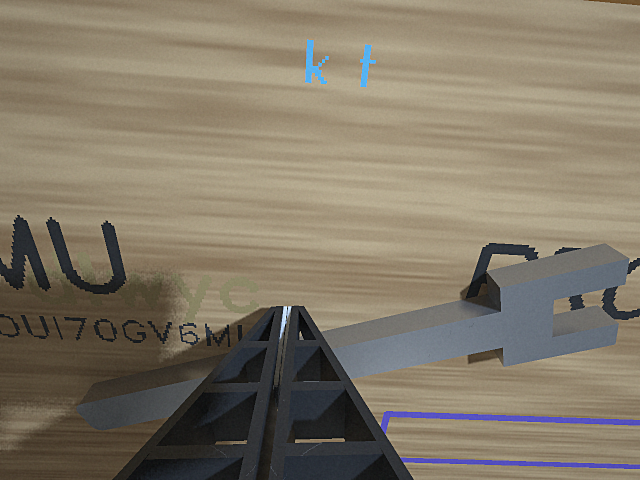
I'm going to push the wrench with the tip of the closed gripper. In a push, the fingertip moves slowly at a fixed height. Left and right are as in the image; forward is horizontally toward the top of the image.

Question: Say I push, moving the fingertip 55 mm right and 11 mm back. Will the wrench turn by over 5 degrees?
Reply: Yes.

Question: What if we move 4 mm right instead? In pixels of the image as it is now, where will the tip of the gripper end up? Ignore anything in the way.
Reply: (299, 315)

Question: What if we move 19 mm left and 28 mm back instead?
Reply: (238, 377)
